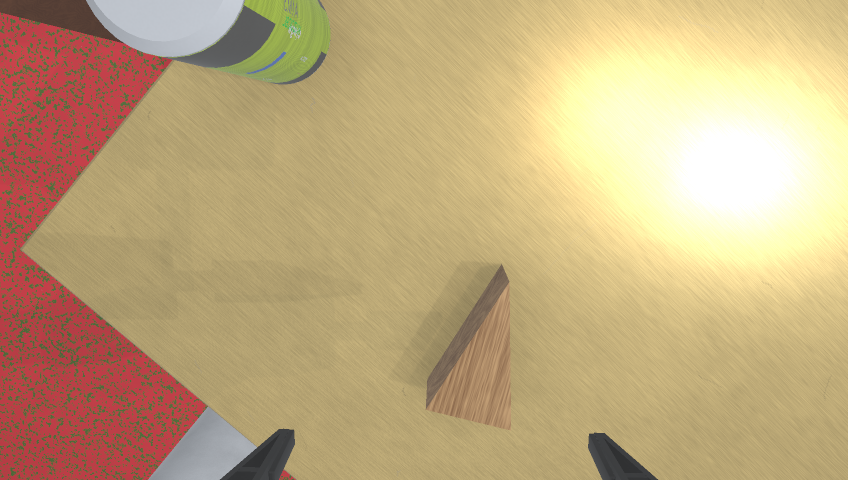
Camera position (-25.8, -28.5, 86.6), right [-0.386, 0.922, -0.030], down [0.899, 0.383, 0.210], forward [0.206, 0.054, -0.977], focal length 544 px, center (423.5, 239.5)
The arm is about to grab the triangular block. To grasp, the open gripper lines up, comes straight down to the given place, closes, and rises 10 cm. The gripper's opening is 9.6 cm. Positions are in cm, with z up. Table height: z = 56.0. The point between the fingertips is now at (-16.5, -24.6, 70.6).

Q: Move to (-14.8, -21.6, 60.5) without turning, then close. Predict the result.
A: The fingers miss it, and close on air.

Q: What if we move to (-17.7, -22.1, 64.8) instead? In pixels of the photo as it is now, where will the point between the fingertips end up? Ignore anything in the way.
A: (503, 359)

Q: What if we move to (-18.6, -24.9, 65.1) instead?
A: (453, 320)

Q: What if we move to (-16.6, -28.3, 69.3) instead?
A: (342, 376)

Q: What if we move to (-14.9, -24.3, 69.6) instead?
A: (430, 464)

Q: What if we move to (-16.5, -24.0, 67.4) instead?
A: (454, 396)

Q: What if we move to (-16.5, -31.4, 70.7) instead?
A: (242, 363)
